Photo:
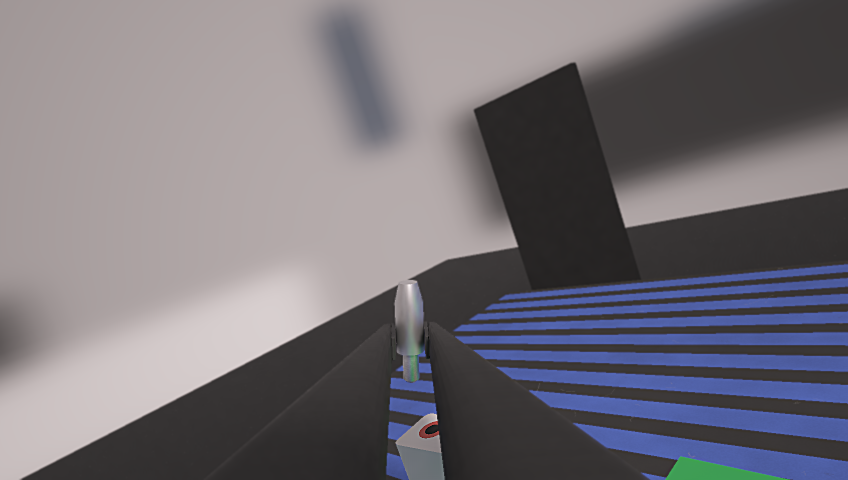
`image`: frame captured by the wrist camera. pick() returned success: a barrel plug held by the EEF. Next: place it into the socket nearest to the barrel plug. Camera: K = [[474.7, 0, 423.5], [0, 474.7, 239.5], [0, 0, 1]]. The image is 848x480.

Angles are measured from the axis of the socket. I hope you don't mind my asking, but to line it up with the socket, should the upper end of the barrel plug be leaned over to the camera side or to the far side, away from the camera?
Far side
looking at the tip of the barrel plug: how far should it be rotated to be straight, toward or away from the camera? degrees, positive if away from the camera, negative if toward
-6°
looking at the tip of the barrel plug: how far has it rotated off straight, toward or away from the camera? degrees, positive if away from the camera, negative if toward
+6°
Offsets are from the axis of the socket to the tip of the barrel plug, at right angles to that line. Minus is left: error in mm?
-1.2 mm
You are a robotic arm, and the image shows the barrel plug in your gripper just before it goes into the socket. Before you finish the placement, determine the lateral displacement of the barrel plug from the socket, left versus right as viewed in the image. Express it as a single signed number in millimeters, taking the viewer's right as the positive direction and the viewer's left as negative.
-1.2 mm
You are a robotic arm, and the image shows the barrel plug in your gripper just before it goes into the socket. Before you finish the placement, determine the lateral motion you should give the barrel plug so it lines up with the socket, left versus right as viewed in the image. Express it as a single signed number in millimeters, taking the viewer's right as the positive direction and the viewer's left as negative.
+1.2 mm
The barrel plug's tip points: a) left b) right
a
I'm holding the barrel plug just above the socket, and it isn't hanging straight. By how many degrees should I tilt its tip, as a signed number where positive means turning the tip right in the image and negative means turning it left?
16°
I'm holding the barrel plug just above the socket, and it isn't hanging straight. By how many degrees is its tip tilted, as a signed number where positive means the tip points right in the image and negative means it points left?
-16°
